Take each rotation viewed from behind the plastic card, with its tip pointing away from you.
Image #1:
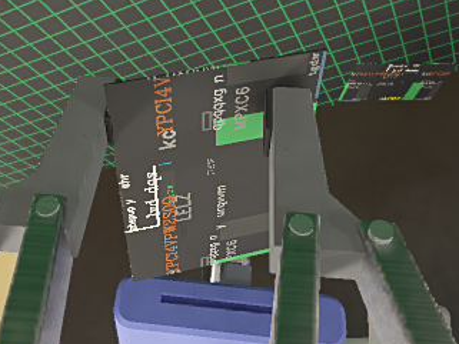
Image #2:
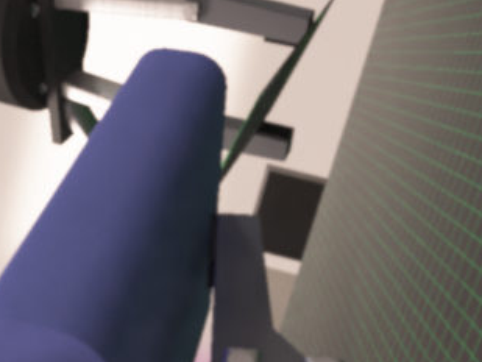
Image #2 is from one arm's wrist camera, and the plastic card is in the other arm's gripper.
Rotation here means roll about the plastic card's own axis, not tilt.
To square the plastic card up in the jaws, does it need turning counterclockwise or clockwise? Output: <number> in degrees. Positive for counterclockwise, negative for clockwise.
-19
